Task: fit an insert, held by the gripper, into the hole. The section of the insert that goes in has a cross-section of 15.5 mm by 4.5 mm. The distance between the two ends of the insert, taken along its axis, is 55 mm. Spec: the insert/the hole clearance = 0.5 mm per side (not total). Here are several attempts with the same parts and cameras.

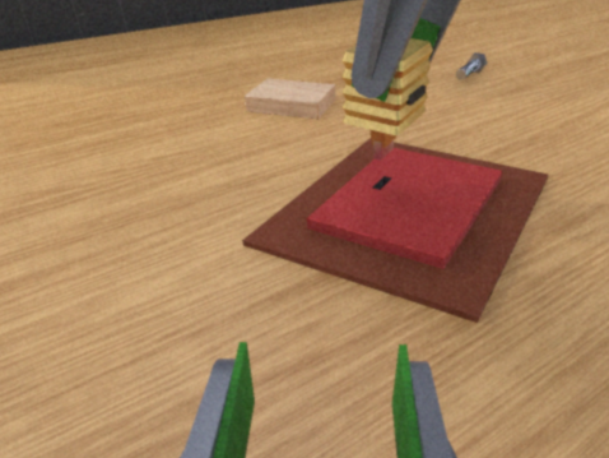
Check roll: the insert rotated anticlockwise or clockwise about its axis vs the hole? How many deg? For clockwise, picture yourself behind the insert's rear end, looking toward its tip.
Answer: 2° clockwise

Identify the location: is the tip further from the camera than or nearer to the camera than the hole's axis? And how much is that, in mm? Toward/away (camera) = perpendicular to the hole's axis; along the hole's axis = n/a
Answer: 0 mm

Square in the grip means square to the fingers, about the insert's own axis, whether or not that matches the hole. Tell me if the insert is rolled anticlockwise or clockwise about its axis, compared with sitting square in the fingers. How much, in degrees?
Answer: 2° clockwise
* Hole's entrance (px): (382, 182)
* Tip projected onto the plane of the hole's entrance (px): (382, 182)

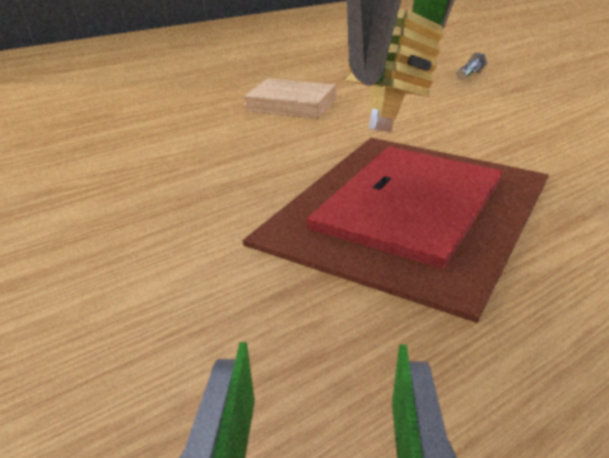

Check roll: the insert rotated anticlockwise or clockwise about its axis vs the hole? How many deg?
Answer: 15° clockwise

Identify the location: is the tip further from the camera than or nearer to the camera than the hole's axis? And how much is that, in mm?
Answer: 4 mm further

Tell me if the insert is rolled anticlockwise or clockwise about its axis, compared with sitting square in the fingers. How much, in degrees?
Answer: 4° anticlockwise
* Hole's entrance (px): (382, 182)
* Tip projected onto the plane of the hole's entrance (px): (378, 179)

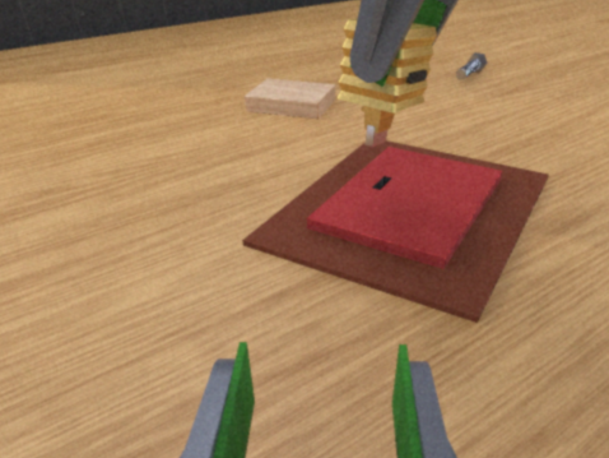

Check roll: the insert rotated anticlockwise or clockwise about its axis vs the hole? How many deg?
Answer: 4° clockwise

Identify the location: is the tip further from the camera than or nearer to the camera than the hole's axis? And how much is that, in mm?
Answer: 12 mm nearer

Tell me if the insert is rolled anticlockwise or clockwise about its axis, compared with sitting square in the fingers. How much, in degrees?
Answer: 0°
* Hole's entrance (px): (382, 182)
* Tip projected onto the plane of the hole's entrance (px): (373, 192)

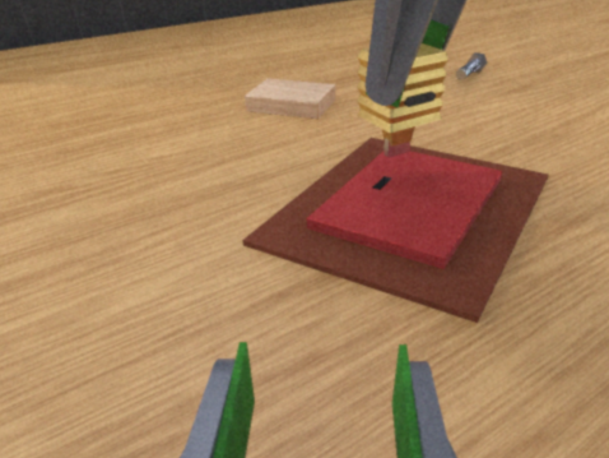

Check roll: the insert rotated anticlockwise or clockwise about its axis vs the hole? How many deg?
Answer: 29° clockwise

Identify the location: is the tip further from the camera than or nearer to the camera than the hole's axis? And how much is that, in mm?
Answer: 14 mm further

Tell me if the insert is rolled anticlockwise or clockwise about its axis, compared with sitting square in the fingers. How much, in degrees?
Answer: 29° clockwise
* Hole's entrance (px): (382, 182)
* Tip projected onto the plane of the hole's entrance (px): (395, 172)

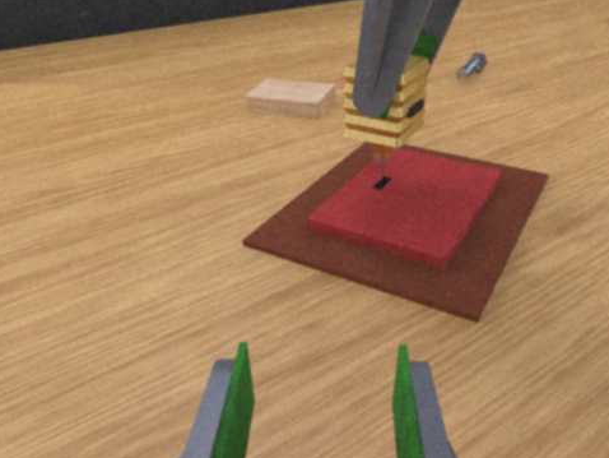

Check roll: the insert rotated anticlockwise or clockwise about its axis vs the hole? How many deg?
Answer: 0°

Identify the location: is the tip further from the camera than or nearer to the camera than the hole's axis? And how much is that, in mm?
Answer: 0 mm

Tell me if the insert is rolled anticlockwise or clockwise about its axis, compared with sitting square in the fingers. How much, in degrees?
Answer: 0°
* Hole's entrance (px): (382, 182)
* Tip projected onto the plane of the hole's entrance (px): (382, 183)

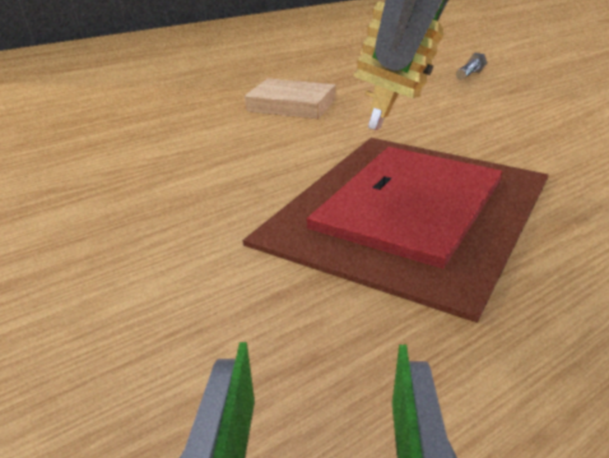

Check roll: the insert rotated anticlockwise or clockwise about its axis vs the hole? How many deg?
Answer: 11° anticlockwise

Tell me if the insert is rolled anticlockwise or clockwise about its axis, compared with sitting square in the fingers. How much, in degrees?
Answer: 2° clockwise
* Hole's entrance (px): (382, 182)
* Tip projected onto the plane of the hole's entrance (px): (372, 182)

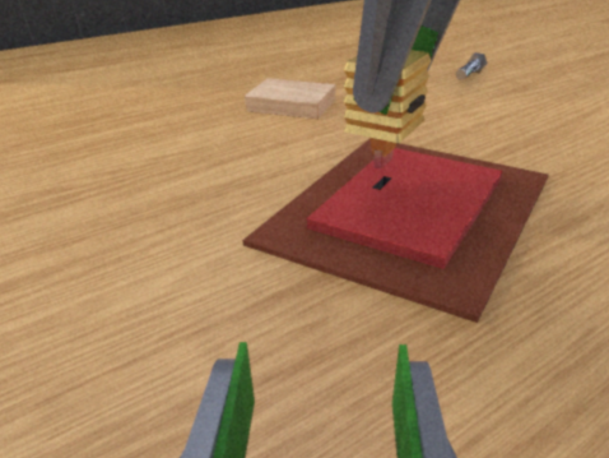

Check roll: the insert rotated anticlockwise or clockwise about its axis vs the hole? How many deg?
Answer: 0°

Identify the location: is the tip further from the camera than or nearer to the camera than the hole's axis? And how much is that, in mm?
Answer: 0 mm

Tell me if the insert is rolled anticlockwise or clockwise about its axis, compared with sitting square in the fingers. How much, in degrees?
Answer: 0°
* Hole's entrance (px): (382, 182)
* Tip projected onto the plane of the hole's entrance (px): (382, 182)

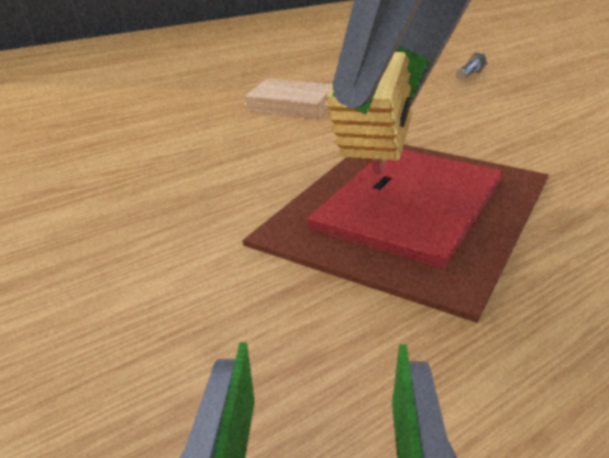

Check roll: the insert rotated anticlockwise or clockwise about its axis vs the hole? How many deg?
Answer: 11° anticlockwise

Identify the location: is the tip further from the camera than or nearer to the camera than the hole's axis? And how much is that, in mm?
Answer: 4 mm nearer

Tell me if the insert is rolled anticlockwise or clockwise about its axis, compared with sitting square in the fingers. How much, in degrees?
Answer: 11° anticlockwise
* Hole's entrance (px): (382, 182)
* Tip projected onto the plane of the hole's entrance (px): (379, 186)
